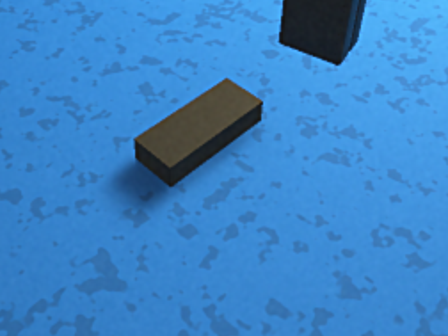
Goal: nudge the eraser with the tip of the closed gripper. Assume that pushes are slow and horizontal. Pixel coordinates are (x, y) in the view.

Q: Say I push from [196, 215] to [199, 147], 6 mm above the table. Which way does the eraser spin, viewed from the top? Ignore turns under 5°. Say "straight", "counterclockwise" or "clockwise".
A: clockwise
